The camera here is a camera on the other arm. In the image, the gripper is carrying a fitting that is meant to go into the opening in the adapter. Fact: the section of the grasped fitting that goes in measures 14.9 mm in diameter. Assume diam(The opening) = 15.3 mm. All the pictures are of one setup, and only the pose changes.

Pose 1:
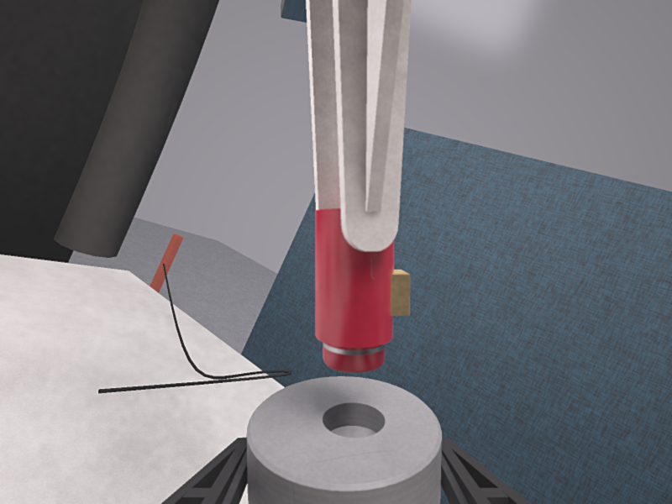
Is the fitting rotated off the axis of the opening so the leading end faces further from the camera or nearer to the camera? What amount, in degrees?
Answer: 0°
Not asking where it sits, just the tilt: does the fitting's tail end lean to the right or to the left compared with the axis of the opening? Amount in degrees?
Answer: 0°
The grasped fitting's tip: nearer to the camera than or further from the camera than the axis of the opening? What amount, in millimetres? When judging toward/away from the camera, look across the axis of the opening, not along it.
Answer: 0 mm
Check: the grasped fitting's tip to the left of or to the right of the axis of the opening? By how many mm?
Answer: 0 mm
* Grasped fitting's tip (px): [353, 360]

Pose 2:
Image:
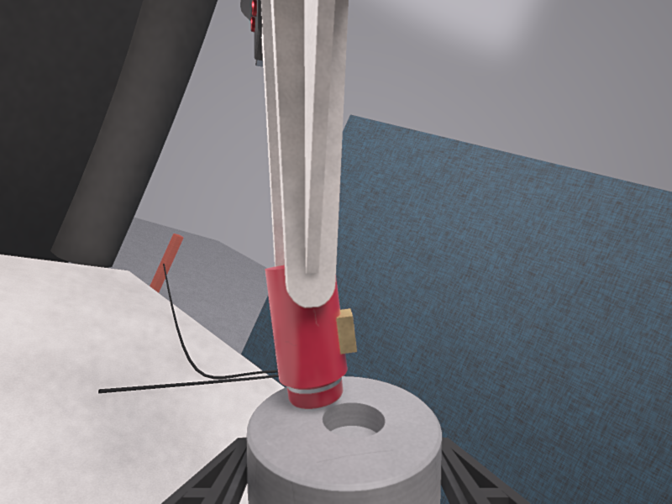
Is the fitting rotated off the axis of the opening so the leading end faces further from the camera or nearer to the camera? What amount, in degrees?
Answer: 2° nearer
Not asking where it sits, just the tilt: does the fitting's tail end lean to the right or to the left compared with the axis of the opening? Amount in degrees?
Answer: 7° left
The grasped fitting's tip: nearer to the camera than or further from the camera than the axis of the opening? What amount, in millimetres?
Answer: 9 mm further
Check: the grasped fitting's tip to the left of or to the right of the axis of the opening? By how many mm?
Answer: 10 mm left
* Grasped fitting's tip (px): [316, 395]

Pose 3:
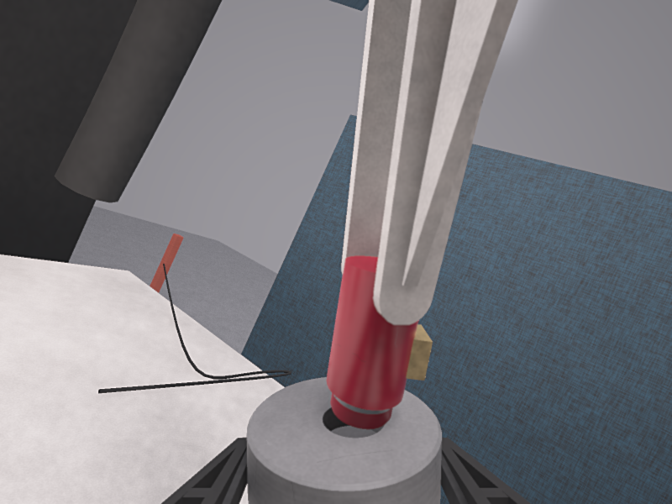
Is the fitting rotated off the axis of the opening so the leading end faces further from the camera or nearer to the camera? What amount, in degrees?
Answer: 6° further
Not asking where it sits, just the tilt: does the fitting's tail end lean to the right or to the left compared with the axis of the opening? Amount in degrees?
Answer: 9° right
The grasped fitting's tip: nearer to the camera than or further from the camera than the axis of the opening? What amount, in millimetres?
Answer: 0 mm
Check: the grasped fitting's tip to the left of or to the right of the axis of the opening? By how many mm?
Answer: 2 mm right
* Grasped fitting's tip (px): [360, 408]

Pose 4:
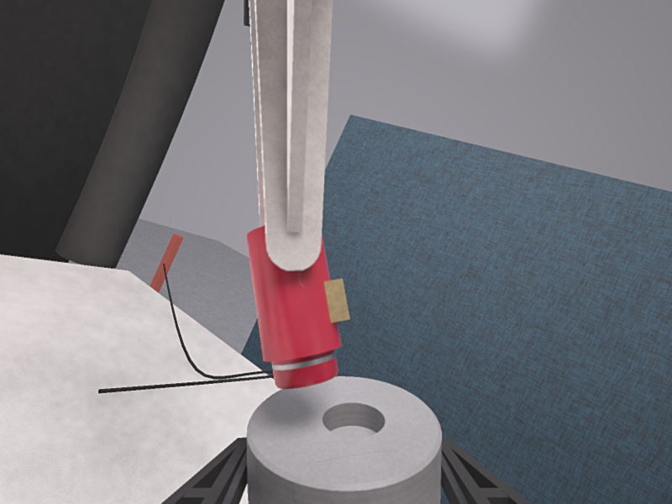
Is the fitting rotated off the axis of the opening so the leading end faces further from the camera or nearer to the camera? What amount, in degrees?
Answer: 13° nearer
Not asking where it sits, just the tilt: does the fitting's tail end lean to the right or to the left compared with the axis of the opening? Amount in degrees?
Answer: 10° left
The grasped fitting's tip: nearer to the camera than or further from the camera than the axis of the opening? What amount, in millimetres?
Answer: 3 mm nearer
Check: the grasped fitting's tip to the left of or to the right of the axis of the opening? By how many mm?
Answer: 11 mm left
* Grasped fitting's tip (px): [307, 379]
